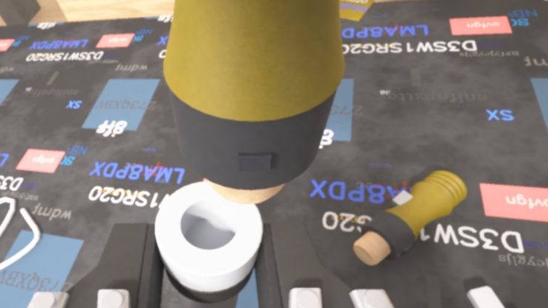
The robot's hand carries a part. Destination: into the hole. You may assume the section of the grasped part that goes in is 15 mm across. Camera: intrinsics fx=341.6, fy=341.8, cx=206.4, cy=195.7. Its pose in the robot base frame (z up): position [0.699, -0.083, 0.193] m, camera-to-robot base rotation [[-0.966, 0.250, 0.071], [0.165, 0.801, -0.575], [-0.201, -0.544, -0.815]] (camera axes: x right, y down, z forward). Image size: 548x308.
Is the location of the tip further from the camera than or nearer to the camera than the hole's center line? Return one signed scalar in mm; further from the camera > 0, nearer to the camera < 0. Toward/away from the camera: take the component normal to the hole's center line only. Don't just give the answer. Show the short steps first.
Tip at (245, 175), hole at (208, 223)
Gap along the axis ≈ 27.6 mm
Pushed straight in, it lands at (236, 242)
Its miss has a component of 16.9 px nearer to the camera
Scale that way ≈ 3.42 px/mm
Offset = 16.9 / 3.42 = 4.9 mm
Answer: -4.9

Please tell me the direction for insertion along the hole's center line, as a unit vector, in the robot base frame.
[0.19, -0.02, -0.98]

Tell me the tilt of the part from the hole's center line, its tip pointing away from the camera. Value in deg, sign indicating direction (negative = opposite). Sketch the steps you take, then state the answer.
If it were straight, the part would be seen about 38° from end-on
It's seen about 38° from end-on
Its rear end leans 38 - 38 = 0°
Answer: 0

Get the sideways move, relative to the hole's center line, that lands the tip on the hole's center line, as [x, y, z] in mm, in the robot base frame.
[5.9, -6.6, 1.3]

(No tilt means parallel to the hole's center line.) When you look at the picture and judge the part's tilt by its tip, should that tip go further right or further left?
The tip should go further left.

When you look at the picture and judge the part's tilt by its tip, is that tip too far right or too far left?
The tip is too far right.

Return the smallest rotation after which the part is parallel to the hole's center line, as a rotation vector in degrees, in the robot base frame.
[-1, -3, 0]
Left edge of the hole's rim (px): (180, 221)
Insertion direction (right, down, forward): [0.01, 0.56, 0.83]
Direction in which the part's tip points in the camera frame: [0.06, 0.57, 0.82]
